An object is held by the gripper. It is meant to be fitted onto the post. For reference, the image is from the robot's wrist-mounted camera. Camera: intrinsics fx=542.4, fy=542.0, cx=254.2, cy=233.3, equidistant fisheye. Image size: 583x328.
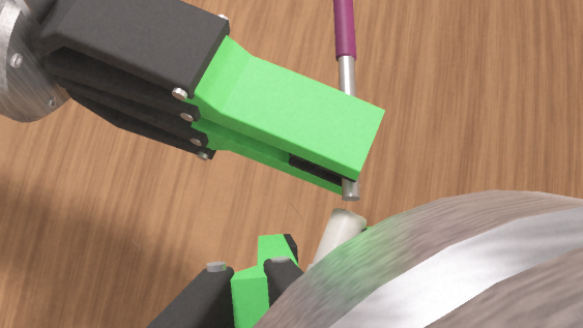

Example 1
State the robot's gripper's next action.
Swing the object's rear end 21 degrees right, pivoting on its leading end. Shift the object 12.0 mm closer to the camera. Then push it straight on.
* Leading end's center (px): (349,215)
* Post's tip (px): (351,198)
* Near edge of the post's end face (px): (351,196)
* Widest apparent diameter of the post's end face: 19 px
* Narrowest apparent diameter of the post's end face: 5 px
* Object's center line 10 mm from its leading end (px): (339,242)
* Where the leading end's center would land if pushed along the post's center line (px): (349,209)
